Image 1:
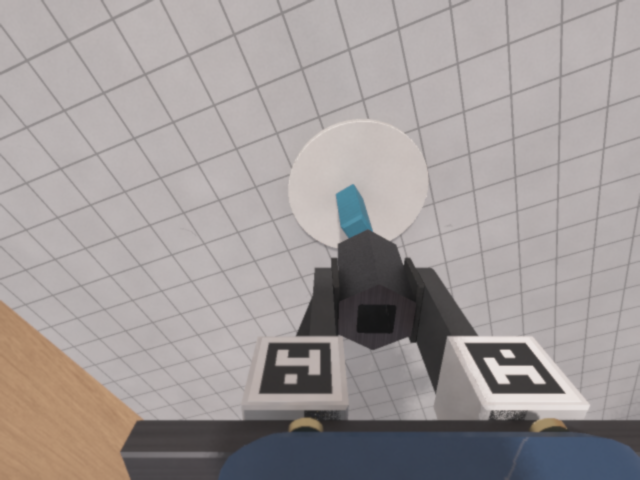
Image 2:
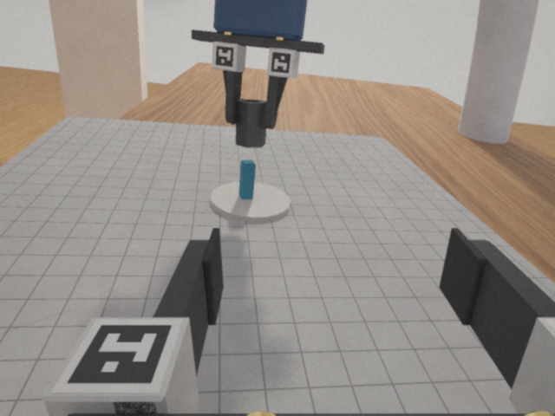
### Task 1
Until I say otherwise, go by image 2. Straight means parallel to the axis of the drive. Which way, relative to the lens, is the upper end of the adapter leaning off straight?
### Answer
Away from the lens
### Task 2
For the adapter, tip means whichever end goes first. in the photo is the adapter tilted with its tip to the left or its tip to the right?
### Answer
right
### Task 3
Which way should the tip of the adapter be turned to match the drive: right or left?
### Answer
Left
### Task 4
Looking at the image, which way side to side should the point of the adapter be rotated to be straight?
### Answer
Left
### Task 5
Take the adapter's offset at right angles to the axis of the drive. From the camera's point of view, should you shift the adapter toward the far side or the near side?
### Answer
The far side
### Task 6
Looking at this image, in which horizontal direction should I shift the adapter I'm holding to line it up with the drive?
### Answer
To the left.
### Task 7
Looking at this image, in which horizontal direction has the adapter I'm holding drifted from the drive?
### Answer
To the right.
